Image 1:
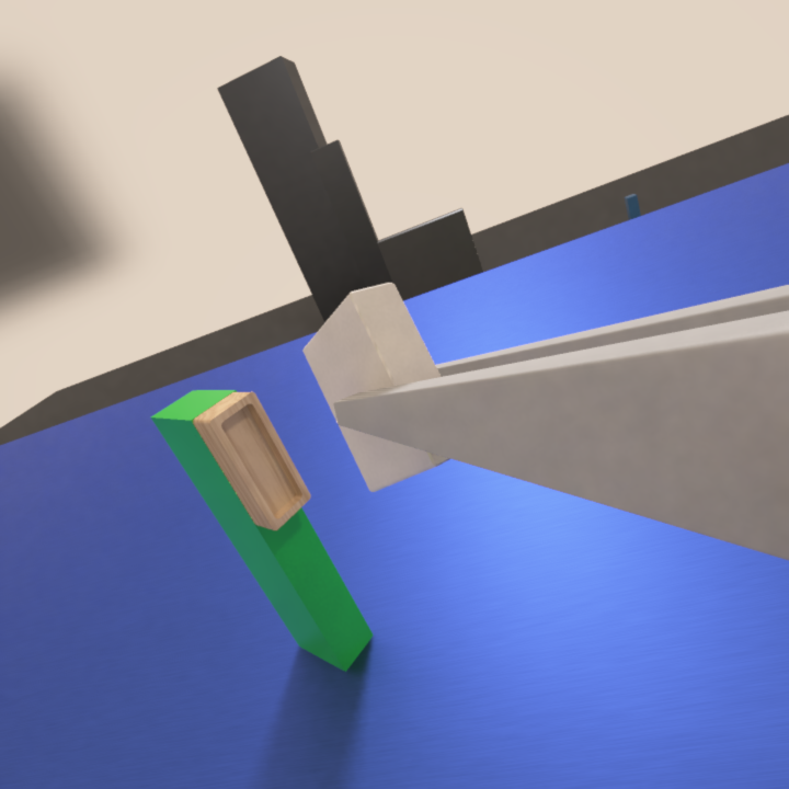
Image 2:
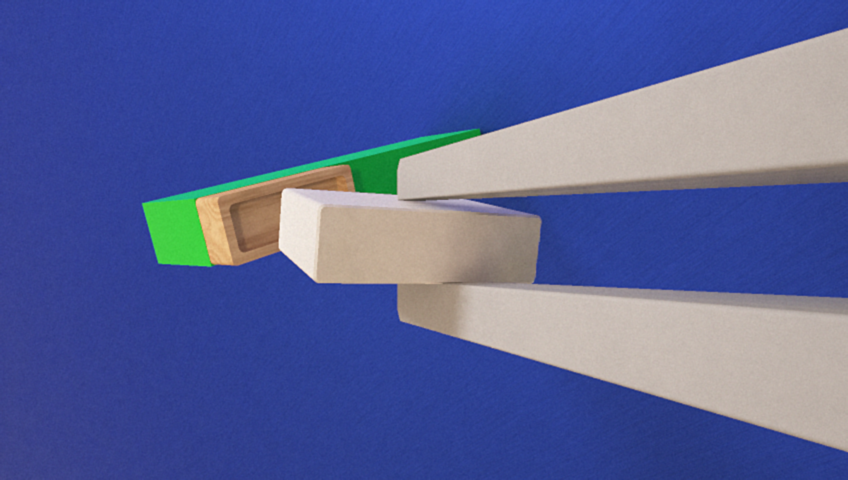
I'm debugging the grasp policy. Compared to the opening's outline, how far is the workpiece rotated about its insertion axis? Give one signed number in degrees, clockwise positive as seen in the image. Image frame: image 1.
15°

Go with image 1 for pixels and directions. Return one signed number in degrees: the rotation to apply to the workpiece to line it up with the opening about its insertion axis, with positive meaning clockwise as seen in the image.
-15

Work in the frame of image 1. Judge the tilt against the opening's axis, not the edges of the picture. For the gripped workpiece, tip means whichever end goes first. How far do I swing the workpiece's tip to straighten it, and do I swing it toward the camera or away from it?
18°, toward the camera

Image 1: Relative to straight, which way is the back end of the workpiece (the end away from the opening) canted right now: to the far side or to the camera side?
Camera side

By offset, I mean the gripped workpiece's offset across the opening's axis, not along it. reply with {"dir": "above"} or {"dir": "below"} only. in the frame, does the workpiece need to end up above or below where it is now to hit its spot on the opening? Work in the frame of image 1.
{"dir": "below"}

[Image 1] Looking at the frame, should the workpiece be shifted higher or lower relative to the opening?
Lower

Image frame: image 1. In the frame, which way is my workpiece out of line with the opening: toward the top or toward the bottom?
top

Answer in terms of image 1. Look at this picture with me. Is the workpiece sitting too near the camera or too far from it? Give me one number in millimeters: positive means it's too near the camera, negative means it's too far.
+11.5 mm

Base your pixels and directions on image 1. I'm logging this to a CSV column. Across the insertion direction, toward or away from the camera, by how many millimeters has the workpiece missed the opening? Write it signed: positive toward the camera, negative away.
11.5

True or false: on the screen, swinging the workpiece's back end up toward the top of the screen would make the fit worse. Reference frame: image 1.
True
